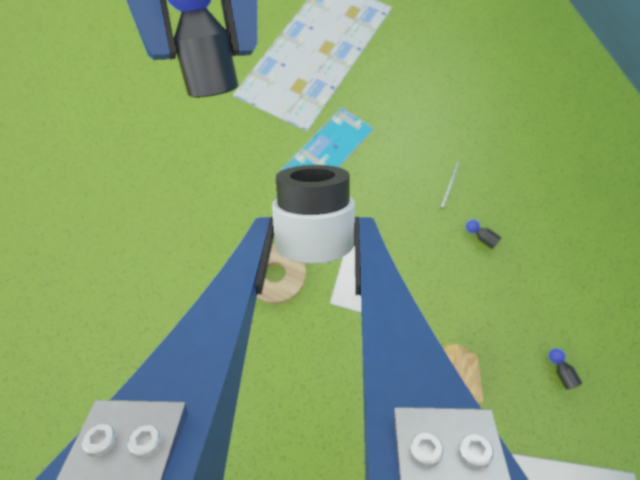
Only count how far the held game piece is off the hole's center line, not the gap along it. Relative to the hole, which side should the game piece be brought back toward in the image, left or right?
Right

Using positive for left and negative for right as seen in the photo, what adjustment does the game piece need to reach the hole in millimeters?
-25.5 mm

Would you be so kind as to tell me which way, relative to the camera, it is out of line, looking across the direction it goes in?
Toward the camera

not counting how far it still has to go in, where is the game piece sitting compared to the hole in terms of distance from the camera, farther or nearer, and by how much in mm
nearer, 10.5 mm

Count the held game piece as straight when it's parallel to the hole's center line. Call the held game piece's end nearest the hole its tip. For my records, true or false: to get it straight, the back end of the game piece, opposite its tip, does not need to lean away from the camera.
False

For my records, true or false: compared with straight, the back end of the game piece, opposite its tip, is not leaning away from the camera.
True

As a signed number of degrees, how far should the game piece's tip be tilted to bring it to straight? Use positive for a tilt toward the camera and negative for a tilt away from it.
+2°

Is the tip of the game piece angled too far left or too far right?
Too far right
